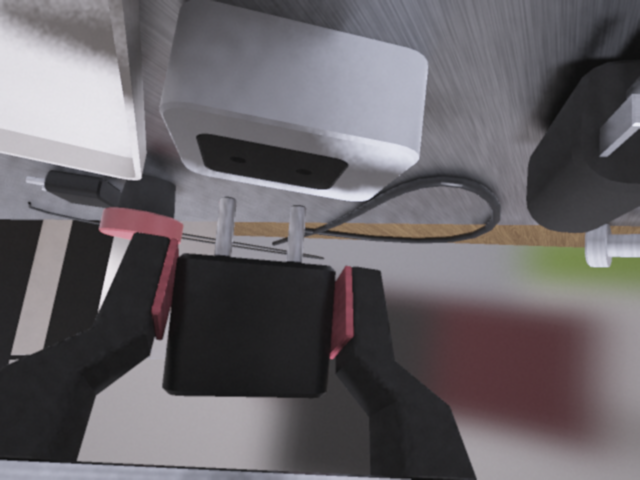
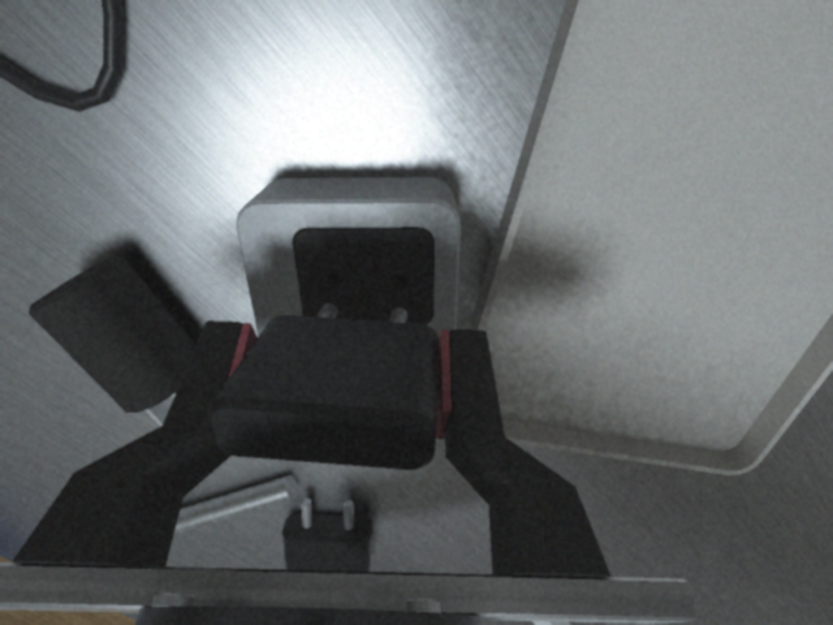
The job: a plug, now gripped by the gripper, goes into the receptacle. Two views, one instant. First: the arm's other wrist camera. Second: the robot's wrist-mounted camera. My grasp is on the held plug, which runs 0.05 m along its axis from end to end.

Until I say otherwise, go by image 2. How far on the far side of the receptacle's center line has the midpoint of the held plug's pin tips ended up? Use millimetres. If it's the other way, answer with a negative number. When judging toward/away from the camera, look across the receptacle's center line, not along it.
3.8

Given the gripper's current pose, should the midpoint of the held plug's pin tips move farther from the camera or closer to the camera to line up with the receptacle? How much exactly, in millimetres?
3.8 mm closer

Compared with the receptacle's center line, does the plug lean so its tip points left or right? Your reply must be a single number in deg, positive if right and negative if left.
3.9

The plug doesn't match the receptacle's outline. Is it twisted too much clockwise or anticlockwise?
clockwise

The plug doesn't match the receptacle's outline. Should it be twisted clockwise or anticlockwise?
anticlockwise

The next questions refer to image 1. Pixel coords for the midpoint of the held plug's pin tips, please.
[264, 202]

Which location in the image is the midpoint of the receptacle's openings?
[271, 166]

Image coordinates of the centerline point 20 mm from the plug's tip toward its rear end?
[257, 275]

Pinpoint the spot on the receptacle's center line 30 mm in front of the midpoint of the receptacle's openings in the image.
[255, 269]

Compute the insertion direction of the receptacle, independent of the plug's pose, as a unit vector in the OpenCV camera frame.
[0.13, -0.98, 0.16]

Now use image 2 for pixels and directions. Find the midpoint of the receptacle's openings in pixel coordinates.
[365, 280]

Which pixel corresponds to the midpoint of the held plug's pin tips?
[364, 311]

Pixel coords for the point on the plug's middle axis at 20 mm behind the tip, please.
[350, 351]

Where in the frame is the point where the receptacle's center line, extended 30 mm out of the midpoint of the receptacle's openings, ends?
[353, 334]

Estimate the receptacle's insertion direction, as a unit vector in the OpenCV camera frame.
[0.00, -0.49, 0.87]

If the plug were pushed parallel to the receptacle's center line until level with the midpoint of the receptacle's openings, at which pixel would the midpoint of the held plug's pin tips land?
[368, 292]

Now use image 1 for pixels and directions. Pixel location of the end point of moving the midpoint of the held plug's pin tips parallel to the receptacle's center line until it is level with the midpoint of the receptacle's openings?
[270, 161]

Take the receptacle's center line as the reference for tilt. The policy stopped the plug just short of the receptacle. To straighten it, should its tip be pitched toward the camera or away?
Its tip should be pitched away from the camera.

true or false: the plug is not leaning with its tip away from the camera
true
